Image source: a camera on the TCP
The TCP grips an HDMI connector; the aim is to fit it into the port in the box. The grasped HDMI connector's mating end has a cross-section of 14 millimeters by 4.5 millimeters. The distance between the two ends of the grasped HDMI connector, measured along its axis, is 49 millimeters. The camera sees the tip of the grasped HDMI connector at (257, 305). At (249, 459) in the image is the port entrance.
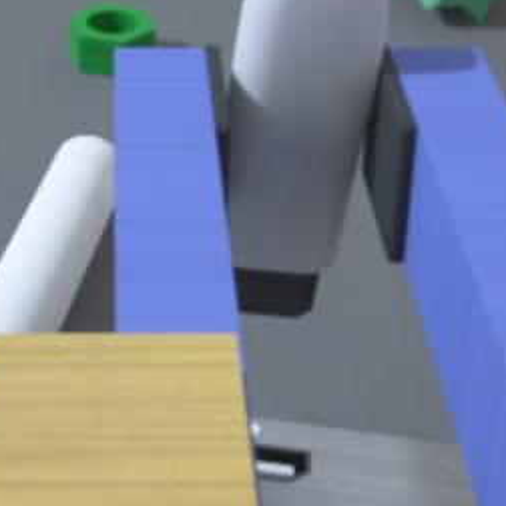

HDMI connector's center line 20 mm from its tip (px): (283, 177)
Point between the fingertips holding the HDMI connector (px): (291, 107)
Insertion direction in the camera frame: [-0.03, 0.90, 0.43]
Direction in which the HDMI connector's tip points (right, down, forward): [-0.11, 0.89, 0.44]
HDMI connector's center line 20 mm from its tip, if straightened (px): (269, 174)
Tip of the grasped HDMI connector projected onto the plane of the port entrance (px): (249, 397)
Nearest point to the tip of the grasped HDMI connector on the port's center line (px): (258, 364)

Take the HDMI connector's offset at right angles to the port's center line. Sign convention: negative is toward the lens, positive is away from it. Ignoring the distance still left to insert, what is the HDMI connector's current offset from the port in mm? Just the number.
11

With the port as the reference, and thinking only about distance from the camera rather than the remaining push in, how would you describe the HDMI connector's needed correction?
Closer to the camera

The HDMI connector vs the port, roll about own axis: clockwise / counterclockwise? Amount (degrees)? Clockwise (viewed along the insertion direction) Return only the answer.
9 deg counterclockwise

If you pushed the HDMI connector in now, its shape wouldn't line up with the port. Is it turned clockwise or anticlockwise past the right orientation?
It's turned anticlockwise past it.

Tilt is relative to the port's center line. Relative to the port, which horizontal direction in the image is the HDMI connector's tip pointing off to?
Left
